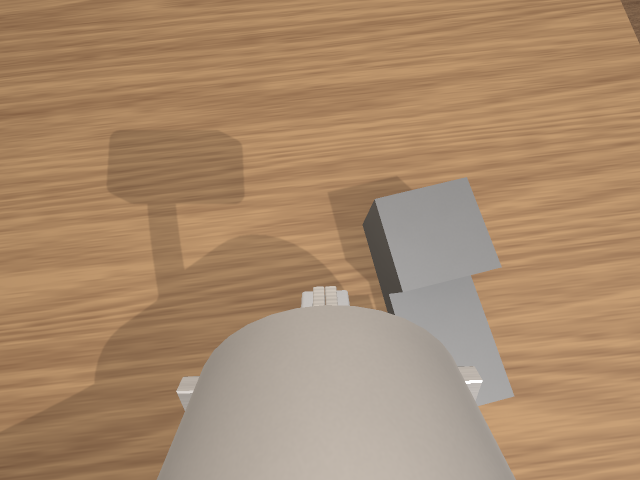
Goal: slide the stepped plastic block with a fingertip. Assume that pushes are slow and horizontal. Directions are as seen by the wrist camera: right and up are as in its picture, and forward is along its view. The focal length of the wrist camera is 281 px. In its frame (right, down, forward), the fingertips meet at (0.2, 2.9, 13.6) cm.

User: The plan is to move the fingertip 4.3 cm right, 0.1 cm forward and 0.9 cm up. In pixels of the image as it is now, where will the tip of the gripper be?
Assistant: (412, 280)

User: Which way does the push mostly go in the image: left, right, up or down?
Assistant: right

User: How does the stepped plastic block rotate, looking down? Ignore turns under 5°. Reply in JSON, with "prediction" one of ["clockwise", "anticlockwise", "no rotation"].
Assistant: {"prediction": "no rotation"}
